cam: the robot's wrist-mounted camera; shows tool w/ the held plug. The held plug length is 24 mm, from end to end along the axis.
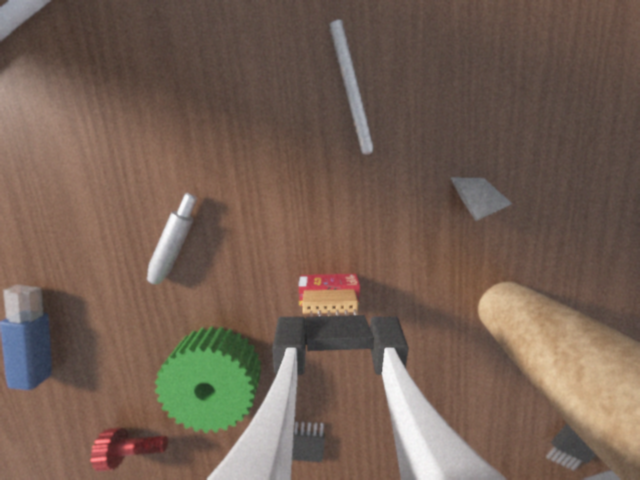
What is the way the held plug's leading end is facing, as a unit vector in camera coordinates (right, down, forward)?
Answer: [-0.06, -0.23, 0.97]

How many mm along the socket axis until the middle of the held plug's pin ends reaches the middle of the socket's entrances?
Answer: 4 mm

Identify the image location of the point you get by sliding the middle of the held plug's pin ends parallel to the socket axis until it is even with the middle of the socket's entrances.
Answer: [332, 306]

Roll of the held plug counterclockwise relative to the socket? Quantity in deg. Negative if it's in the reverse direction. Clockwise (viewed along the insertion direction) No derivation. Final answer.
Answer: -1

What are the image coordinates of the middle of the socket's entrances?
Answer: [330, 307]

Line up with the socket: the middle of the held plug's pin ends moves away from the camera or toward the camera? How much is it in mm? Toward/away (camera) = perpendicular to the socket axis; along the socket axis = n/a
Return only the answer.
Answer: away, 1 mm

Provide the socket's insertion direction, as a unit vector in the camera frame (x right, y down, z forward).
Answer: [0.00, -0.24, 0.97]

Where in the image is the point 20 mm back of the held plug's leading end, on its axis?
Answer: [339, 337]

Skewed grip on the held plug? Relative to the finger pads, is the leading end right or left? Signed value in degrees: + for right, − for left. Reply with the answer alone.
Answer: -4

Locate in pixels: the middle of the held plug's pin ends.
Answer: [332, 311]

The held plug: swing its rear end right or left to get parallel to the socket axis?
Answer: left

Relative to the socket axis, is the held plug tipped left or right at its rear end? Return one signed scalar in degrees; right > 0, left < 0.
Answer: +4
